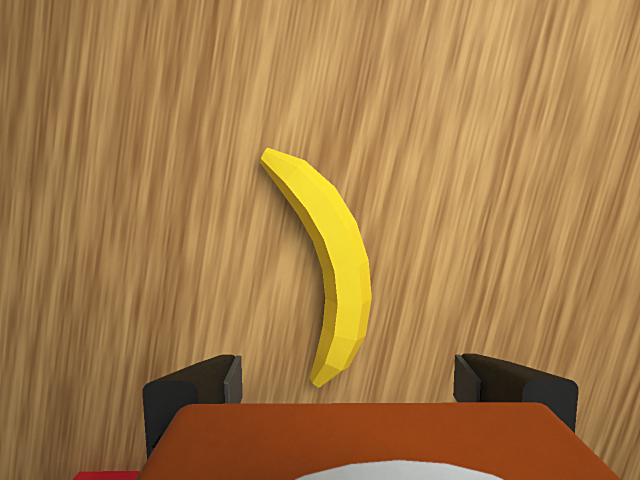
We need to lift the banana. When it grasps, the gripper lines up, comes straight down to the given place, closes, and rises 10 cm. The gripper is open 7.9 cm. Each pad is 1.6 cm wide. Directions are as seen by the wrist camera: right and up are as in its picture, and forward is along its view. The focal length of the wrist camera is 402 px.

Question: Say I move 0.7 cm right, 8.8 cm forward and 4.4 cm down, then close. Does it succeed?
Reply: No

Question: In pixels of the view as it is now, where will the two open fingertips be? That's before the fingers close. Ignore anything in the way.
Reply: (282, 399) and (416, 398)

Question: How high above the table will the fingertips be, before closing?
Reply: 1.6 cm
